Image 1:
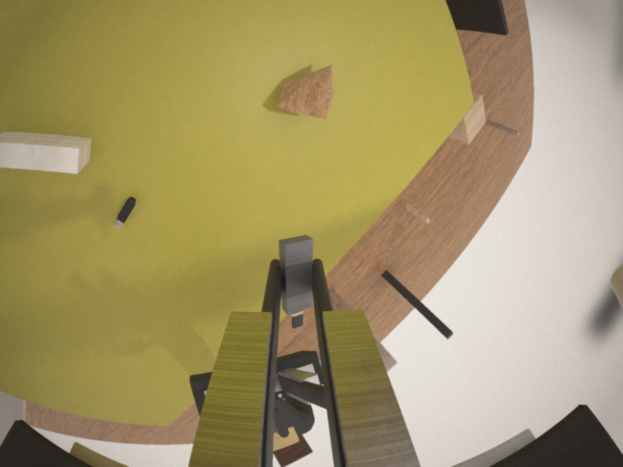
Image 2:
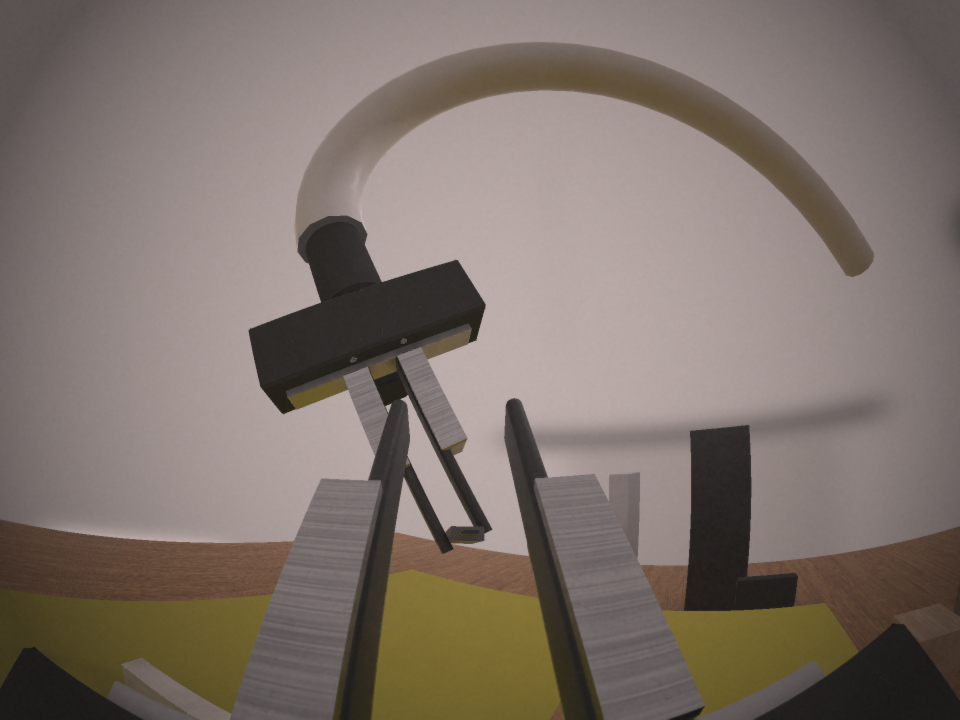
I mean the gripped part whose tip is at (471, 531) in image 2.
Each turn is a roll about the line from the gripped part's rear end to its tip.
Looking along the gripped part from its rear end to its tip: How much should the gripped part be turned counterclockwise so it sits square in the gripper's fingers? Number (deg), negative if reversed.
-27

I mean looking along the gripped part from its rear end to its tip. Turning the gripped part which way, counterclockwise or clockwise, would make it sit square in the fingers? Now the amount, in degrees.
Clockwise, 27°

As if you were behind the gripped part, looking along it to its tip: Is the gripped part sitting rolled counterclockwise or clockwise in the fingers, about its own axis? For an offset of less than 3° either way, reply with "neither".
Counterclockwise
